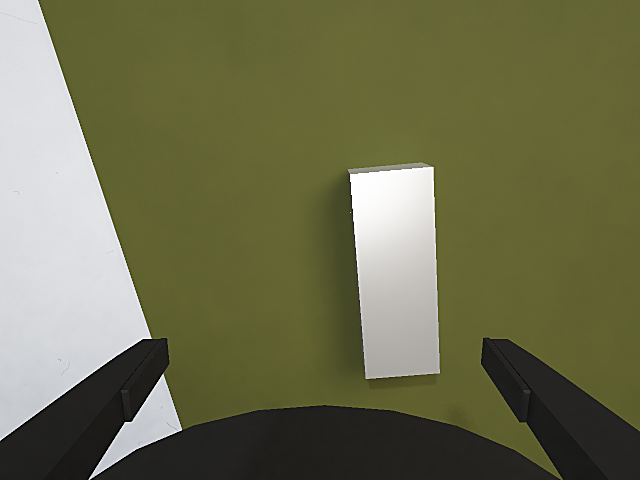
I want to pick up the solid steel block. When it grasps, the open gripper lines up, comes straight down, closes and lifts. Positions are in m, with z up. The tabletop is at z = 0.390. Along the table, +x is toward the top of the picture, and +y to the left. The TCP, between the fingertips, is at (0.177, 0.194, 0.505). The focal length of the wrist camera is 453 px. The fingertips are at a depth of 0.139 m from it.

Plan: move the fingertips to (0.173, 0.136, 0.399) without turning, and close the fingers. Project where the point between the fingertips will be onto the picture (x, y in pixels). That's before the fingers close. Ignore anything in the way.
(433, 262)

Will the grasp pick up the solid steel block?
Yes.

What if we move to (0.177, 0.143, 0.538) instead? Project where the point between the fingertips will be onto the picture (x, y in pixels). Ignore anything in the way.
(539, 417)

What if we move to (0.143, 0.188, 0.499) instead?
(344, 433)

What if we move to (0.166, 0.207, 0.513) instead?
(281, 395)

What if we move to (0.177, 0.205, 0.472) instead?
(296, 307)

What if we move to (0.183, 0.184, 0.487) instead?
(354, 309)

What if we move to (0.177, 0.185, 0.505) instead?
(356, 350)

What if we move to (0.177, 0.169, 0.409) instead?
(373, 260)
